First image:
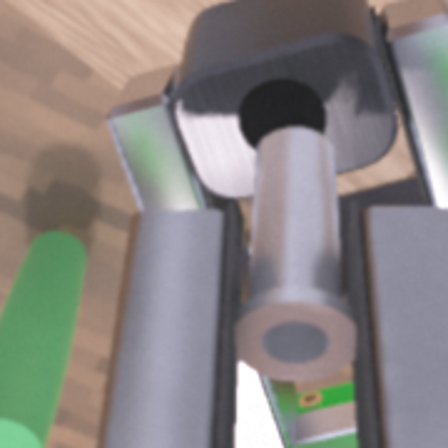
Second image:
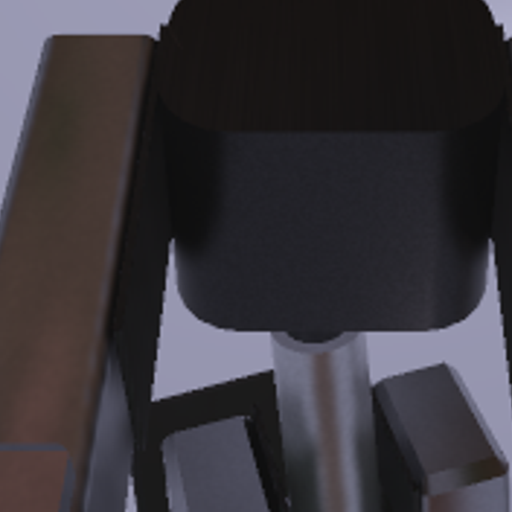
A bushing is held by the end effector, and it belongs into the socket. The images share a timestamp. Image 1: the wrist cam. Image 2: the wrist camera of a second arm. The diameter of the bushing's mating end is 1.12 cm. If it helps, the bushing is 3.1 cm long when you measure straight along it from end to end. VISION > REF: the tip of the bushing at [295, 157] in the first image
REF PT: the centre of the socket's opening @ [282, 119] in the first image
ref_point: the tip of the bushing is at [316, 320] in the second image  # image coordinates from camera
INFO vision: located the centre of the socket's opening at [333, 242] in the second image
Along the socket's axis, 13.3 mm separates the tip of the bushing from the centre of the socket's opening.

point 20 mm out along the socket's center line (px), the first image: [282, 186]
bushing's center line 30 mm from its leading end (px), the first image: [295, 336]
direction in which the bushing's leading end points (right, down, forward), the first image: [0.02, -0.61, 0.79]
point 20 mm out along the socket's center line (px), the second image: [333, 359]
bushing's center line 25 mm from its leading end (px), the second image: [334, 494]
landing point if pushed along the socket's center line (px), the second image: [316, 241]
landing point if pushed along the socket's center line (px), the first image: [294, 115]

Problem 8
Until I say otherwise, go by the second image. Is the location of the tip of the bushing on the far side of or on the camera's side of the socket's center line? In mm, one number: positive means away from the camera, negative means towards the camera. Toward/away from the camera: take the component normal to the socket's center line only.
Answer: 0

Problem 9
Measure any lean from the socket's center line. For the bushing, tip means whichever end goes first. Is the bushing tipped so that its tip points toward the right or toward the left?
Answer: Its tip points toward the left.

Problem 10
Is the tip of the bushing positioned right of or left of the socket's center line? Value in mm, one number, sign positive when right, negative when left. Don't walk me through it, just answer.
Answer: -2

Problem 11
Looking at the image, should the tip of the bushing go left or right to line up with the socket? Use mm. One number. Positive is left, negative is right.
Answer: -2

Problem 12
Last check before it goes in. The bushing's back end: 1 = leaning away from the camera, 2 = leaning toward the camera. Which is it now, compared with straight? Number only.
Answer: 2

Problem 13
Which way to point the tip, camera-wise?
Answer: Toward the camera.

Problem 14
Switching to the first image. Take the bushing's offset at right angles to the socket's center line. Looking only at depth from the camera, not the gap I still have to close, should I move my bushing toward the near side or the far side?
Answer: Toward the far side.

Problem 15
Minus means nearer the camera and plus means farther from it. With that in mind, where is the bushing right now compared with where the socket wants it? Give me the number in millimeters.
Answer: -1 mm
